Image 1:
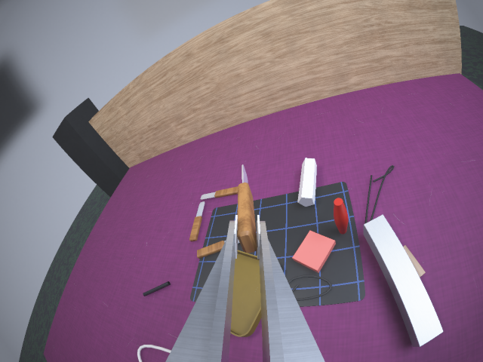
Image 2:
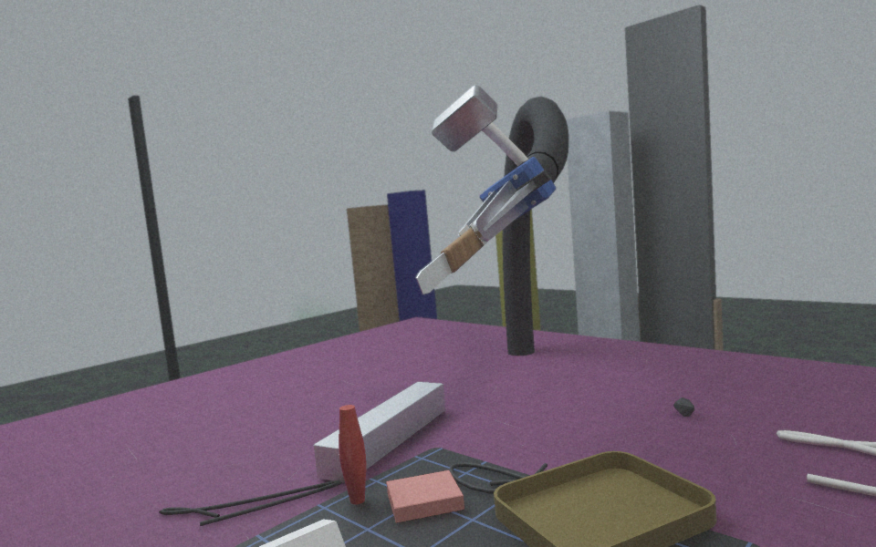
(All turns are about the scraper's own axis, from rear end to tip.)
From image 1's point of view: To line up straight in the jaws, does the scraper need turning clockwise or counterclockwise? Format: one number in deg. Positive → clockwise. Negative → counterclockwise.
16.5
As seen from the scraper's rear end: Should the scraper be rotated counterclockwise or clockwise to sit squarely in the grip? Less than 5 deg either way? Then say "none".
clockwise
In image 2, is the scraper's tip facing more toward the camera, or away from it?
toward
